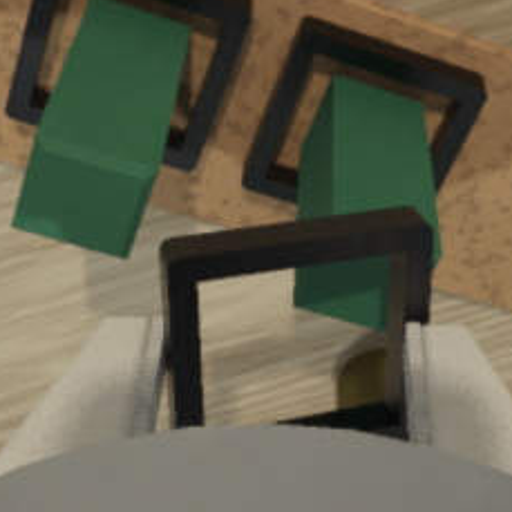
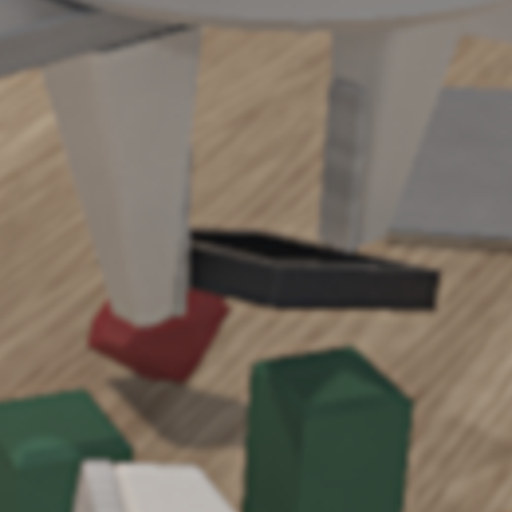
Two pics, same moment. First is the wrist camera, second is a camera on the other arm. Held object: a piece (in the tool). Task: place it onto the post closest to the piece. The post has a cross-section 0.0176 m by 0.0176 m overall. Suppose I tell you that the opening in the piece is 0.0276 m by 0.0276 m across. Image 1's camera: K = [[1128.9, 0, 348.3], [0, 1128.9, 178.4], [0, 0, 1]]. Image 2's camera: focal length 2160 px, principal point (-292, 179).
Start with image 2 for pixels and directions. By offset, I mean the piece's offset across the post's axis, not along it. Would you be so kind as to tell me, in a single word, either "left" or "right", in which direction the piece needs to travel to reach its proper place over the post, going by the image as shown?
right

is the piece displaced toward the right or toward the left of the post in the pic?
toward the left

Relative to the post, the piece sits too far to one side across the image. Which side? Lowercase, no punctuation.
left

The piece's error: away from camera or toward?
Toward the camera.

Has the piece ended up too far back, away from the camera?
No

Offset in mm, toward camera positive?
4.9 mm

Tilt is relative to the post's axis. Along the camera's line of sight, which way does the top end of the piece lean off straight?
Away from the camera

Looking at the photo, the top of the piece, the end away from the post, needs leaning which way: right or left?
left

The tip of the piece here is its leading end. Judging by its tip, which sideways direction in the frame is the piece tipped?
Left
